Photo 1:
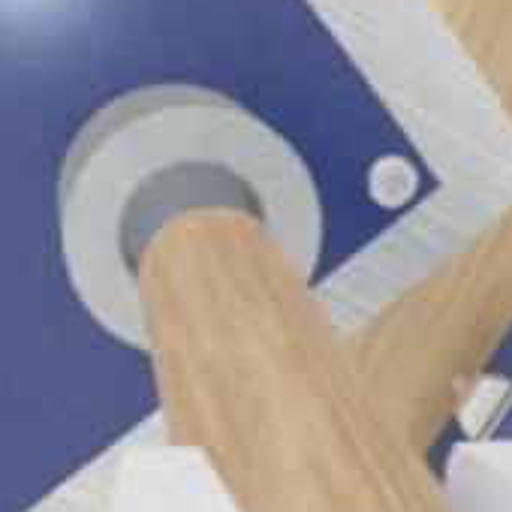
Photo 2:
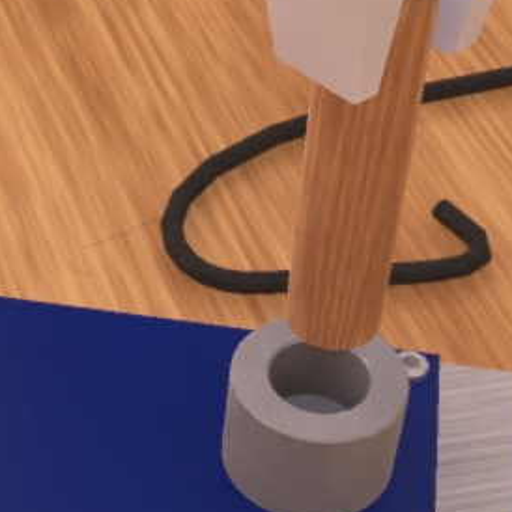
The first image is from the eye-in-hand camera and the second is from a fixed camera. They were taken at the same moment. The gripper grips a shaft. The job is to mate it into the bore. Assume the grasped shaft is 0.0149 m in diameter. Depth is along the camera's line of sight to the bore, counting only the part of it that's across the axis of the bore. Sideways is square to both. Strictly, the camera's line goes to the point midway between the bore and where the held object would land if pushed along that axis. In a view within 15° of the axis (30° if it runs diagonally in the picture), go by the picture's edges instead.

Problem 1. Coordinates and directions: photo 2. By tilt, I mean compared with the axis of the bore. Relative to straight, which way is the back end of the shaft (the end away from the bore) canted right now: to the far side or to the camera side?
Camera side
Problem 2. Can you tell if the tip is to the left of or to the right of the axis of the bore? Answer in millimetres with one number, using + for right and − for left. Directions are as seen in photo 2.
0
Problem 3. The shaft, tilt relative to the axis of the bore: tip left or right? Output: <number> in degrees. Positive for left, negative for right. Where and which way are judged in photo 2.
-1
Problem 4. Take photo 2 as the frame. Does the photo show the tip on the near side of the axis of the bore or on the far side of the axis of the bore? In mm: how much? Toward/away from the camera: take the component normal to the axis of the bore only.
Near side, 1 mm
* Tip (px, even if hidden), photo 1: [210, 274]
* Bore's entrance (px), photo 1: [195, 236]
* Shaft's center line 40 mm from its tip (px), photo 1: [285, 454]
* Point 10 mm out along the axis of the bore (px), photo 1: [209, 261]
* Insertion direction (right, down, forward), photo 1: [-0.06, -0.39, 0.92]
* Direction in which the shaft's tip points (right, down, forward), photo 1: [-0.02, -0.40, 0.92]
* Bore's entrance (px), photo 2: [320, 374]
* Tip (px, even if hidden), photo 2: [332, 323]
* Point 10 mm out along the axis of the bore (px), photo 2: [327, 330]
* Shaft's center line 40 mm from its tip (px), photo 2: [362, 120]
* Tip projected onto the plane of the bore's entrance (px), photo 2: [322, 377]
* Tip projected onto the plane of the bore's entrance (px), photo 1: [193, 242]
